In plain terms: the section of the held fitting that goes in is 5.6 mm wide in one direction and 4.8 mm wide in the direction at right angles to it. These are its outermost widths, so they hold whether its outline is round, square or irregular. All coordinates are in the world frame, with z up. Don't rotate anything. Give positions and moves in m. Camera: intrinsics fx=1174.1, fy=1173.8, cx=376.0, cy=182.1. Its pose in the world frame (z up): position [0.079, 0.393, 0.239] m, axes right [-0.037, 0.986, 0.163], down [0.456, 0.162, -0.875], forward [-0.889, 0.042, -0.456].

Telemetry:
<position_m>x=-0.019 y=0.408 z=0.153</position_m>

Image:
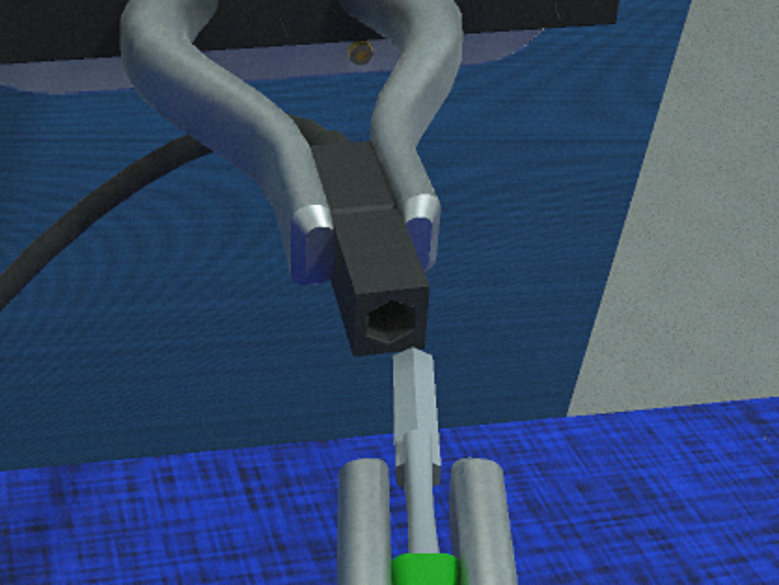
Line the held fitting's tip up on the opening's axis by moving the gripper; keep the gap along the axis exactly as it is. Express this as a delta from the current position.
x=0.002 y=-0.003 z=0.006
